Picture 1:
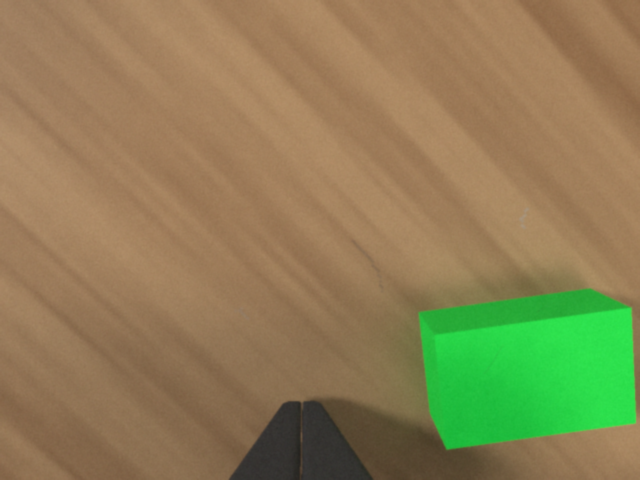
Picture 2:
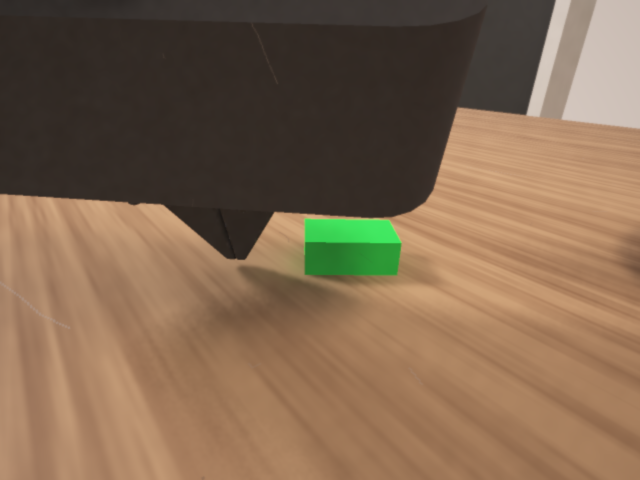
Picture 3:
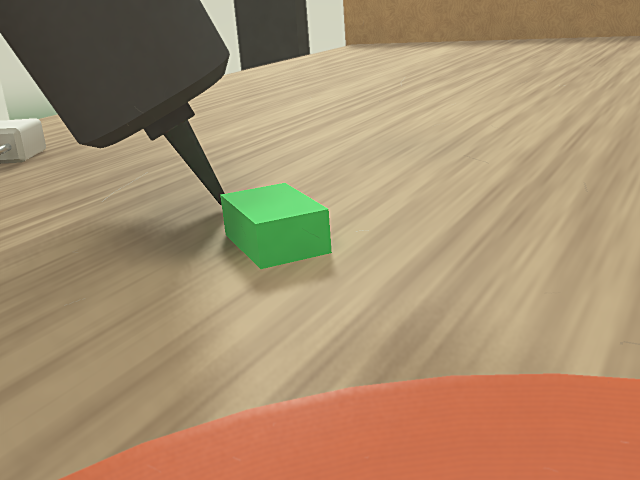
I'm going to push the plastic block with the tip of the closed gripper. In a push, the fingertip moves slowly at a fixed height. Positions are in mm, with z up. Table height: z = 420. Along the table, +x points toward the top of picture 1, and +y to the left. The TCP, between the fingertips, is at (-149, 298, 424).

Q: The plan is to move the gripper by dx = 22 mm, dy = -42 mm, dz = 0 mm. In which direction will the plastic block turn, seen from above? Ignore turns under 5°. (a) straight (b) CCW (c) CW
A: c

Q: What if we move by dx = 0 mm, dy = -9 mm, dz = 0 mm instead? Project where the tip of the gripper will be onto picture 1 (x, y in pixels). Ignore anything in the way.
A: (338, 405)
